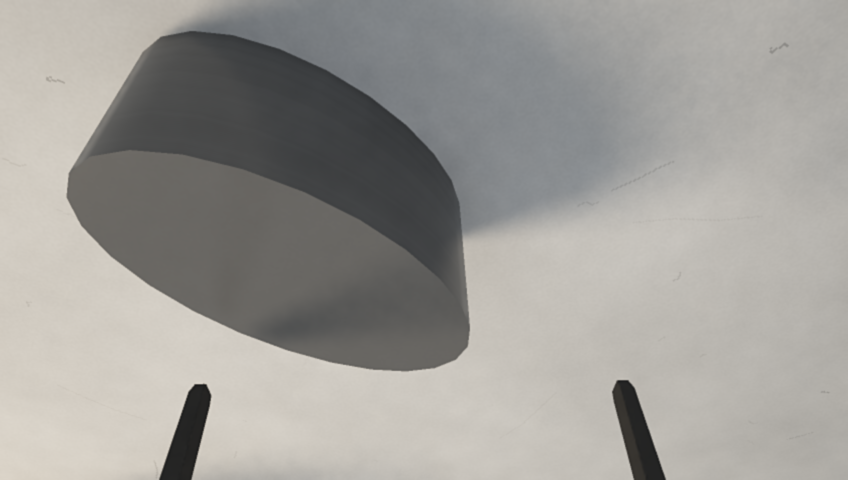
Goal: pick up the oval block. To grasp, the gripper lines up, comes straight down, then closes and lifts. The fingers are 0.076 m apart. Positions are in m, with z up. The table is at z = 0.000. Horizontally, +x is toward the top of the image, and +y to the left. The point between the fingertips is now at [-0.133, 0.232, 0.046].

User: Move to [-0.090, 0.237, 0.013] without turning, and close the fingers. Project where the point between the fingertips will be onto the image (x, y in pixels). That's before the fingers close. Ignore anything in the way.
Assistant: [377, 92]

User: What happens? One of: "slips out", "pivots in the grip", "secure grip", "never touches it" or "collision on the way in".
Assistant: collision on the way in
